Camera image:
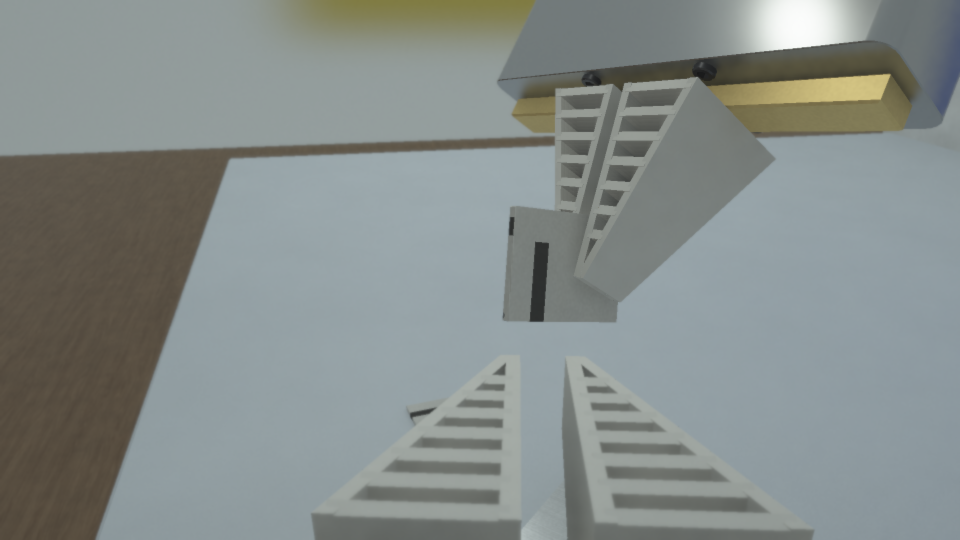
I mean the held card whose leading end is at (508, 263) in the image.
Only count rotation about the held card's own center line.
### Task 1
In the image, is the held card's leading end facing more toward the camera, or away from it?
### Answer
Toward
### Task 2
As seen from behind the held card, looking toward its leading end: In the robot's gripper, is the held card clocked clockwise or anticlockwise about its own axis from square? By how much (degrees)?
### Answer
Clockwise, 6°
